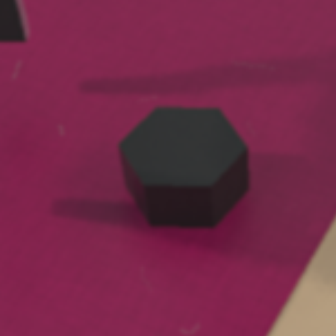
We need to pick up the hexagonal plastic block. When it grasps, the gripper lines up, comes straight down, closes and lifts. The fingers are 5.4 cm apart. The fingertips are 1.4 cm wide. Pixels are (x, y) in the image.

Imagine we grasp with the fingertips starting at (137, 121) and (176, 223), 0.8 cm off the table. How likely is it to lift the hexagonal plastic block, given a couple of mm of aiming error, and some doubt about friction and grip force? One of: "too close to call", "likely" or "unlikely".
too close to call
